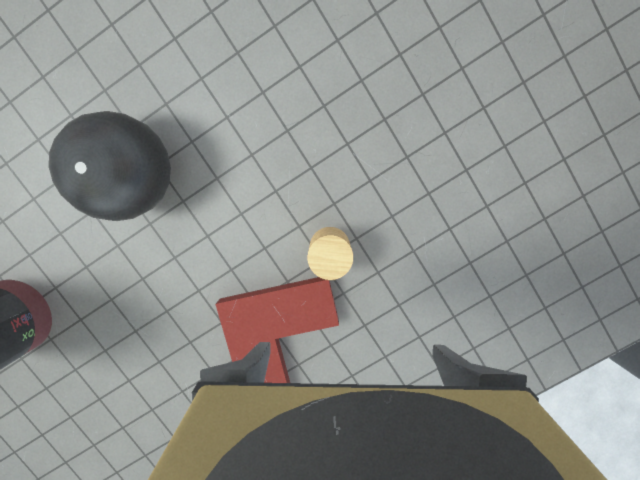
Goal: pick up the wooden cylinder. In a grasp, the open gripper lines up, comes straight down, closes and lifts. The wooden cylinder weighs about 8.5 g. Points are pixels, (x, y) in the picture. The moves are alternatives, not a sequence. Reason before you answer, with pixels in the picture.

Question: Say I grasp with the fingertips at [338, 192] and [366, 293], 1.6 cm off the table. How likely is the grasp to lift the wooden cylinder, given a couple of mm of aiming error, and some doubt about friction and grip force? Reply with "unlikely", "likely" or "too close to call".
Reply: Way in: clear.
The fingers overlap it by 1.4 cm from their tips.
They only catch its edge, so the first finger pushes it aside.
Answer: unlikely

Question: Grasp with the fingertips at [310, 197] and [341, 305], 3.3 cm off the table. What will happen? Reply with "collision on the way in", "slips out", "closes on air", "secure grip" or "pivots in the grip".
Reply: Way in: clear.
Between the pads: nothing. They close 0.3 cm short of it.
Answer: closes on air

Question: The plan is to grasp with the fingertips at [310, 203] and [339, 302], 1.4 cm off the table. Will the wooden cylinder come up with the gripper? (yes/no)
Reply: Way in: clear.
The fingers overlap it by 1.7 cm from their tips.
Width at the pads: 2.3 cm
Once gripped, the pads press on it head-on.
Weight: about 8.5 g
Center of mass: [330, 251], 0.3 cm horizontally from the middle of where it's gripped
The pads can hold that.
Answer: yes

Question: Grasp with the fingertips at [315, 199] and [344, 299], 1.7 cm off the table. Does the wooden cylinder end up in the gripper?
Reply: Way in: clear.
The fingers overlap it by 1.4 cm from their tips.
Width at the pads: 2.3 cm
Once gripped, the pads press on it head-on.
Weight: about 8.5 g
Center of mass: [330, 251], 0.0 cm horizontally from the middle of where it's gripped
The pads can hold that.
Answer: Yes.

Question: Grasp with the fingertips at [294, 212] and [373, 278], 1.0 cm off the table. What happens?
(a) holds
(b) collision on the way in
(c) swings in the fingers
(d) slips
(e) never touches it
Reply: Way in: clear.
The fingers overlap it by 2.0 cm from their tips.
Width at the pads: 2.3 cm
Once gripped, the pads press on it head-on.
Weight: about 8.5 g
Center of mass: [330, 251], 0.3 cm horizontally from the middle of where it's gripped
The pads can hold that.
Answer: a

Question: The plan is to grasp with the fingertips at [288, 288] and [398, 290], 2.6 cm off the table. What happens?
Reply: Way in: clear.
Between the pads: nothing. They close 0.4 cm to the side of it.
Answer: The fingers miss it, and close on air.

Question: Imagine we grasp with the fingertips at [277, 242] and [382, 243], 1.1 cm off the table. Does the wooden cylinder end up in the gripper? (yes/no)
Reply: Way in: clear.
The fingers overlap it by 1.9 cm from their tips.
Width at the pads: 2.3 cm
Once gripped, the pads press on it head-on.
Weight: about 8.5 g
Center of mass: [330, 251], 0.5 cm horizontally from the middle of where it's gripped
The pads can hold that.
Answer: yes

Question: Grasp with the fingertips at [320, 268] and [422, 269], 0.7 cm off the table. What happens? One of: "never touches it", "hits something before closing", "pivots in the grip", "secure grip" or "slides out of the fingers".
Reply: Way in: a finger hits the wooden cylinder at [320, 275].
Answer: hits something before closing
